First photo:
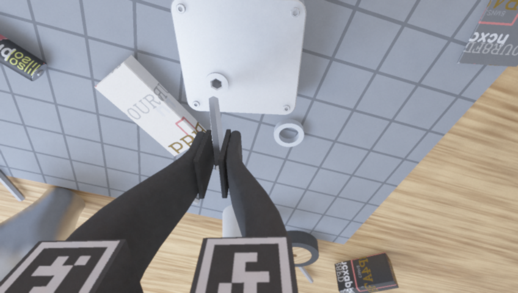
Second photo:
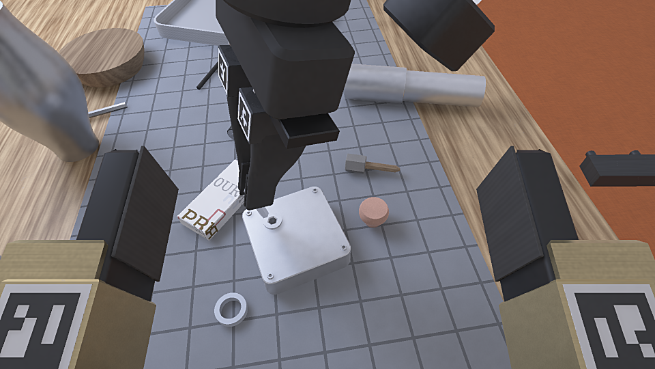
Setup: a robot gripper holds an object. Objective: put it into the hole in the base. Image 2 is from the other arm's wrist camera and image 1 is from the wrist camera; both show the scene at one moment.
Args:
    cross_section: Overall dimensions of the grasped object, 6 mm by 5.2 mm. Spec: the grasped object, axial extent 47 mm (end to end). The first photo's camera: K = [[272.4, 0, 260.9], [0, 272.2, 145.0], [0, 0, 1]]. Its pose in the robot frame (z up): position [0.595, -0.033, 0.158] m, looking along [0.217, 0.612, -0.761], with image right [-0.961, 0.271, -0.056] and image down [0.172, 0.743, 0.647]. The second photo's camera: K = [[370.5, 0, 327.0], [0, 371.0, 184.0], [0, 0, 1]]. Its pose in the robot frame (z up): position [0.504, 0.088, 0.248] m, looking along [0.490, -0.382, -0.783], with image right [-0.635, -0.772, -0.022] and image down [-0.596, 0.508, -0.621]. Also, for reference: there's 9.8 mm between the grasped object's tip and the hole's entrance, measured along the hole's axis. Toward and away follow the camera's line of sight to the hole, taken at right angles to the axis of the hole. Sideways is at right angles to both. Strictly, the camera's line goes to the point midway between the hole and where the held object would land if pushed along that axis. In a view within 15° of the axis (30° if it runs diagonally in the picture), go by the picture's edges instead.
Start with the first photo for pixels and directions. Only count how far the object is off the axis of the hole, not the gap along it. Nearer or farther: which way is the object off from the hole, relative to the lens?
Farther

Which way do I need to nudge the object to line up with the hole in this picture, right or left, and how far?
Left, 1 mm

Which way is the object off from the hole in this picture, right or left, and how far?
Right, 1 mm

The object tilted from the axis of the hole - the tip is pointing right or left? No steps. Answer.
left

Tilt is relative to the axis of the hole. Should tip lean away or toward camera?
away
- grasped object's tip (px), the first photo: [213, 100]
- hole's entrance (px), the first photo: [216, 84]
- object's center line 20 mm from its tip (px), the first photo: [216, 125]
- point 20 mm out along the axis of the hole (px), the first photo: [209, 103]
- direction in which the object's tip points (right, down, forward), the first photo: [-0.19, -0.73, 0.65]
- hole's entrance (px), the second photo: [272, 220]
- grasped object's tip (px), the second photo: [264, 214]
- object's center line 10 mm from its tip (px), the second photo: [261, 209]
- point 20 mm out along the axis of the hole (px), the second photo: [268, 204]
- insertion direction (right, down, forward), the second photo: [0.02, 0.62, 0.78]
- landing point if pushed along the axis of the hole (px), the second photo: [266, 222]
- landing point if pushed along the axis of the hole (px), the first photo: [216, 91]
